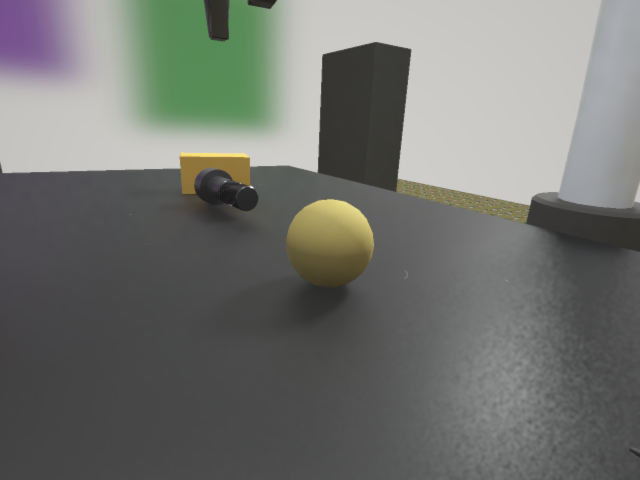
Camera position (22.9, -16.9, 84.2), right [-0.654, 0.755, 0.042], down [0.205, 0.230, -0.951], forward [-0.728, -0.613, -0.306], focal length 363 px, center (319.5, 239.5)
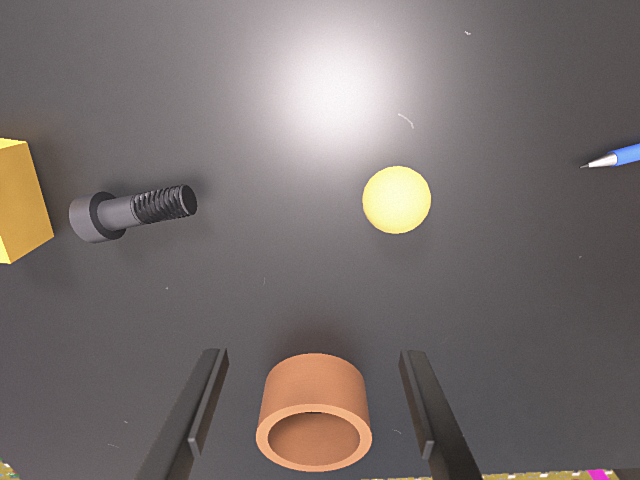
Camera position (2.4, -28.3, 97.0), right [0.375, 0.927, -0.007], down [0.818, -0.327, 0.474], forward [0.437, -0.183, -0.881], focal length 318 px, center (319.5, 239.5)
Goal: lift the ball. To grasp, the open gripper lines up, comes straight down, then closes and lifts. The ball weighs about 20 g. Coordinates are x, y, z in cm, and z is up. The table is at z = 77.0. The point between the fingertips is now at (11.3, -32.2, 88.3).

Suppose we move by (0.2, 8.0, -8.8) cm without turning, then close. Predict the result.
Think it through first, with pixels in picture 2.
Open fingertips: (389, 203) and (501, 204)
Their height above the table: 2.5 cm
Way in: a finger hits the ball at (393, 212).
Answer: A finger hits the ball on the way in.

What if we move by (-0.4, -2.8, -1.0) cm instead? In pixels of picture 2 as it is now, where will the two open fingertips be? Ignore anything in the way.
(171, 347) and (327, 348)

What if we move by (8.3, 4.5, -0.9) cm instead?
(394, 427) and (526, 429)

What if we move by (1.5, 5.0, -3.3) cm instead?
(355, 293) and (496, 294)
